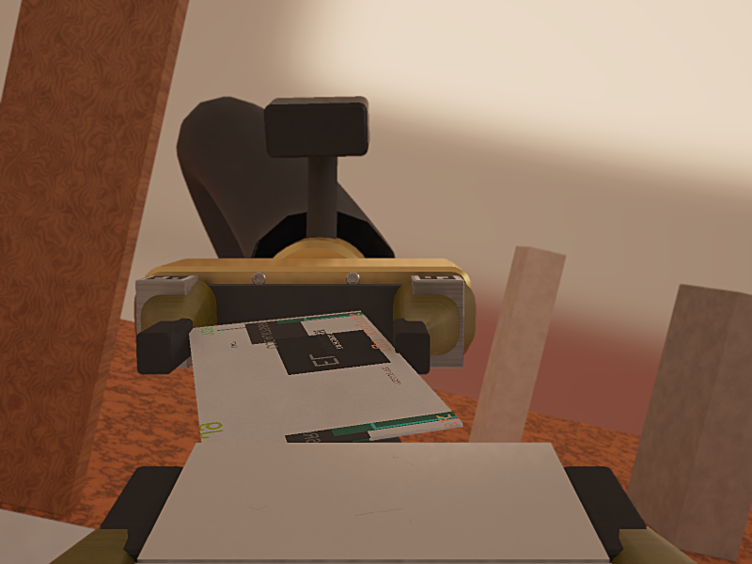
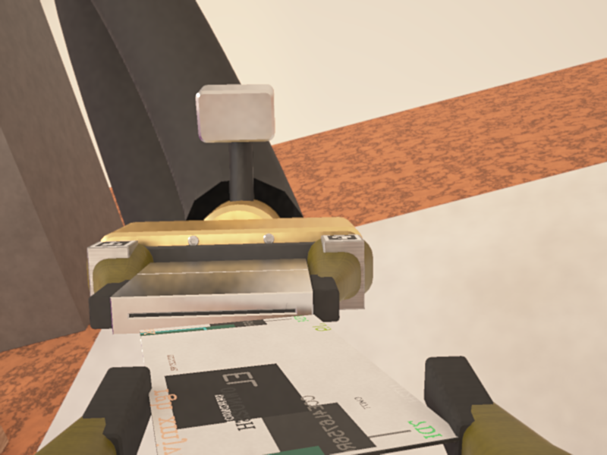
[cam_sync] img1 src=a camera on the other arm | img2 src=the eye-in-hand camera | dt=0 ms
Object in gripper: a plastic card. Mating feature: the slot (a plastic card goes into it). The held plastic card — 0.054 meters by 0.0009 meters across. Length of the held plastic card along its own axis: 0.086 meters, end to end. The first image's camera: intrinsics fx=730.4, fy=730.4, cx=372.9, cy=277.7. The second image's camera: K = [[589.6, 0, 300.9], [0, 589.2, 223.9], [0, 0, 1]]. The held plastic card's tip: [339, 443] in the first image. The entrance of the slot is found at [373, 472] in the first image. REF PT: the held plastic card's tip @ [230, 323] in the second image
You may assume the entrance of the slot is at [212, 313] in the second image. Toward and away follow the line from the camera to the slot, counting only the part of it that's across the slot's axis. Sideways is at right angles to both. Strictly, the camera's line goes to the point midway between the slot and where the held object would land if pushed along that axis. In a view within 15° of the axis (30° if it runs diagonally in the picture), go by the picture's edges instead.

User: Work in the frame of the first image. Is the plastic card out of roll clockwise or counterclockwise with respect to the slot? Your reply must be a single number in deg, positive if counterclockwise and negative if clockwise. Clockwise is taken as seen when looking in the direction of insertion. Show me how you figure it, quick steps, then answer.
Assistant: Across its tip, its midline runs from [211, 463] to [456, 426]
Matched to the slot, that would run from [211, 460] to [456, 428]
So it's rolled about 1° clockwise
Answer: -1

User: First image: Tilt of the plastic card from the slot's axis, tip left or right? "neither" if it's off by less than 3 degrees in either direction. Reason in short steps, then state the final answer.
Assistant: Tip at [339, 443]
50 mm back along its center line: [296, 359]
If it were straight, that would be at [347, 357]
The difference has a component of 50.5 px left
At about 3.72 px/mm, that's 50.5 / 3.72 = 13.6 mm
Its rear end leans asin(13.6 / 50) = 16° that way, so its tip points right
Answer: right

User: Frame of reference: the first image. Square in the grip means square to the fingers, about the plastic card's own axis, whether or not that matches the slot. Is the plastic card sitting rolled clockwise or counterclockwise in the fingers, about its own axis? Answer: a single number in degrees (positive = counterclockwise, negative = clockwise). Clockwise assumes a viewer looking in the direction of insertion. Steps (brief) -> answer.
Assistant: Across its tip, its midline runs from [211, 463] to [456, 426]
Square in the fingers, that would run from [211, 460] to [456, 428]
So it's rolled about 1° clockwise
Answer: -1

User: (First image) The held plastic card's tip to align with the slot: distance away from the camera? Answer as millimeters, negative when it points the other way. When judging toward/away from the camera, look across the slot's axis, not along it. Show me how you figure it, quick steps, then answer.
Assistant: The first image: tip at [339, 443], slot at [373, 472]
The second image: tip at [230, 323], slot at [212, 313]
Let g be the gap along the axis, d the offset away from the first image's camera, and s the offset to the right in the first image
s ≈ -6.9 mm
In the first image it looks 5.6 mm out along the axis: 0.49 g - 0.87 d - 0.04 s = 5.6
In the second image it looks 0.7 mm out along the axis: 0.3 g + 0.85 d + 0.44 s = 0.7
Solving: g = 11.5 mm, d = 0.3 mm
Answer: -0.3
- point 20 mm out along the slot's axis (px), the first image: [373, 425]
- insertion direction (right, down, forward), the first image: [0.00, 0.25, -0.97]
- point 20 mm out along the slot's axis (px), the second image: [204, 332]
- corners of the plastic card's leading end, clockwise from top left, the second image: [144, 329], [309, 315], [309, 317], [144, 332]
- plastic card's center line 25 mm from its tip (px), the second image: [247, 348]
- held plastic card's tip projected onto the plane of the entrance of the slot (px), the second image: [233, 313]
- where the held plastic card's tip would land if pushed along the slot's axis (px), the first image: [336, 472]
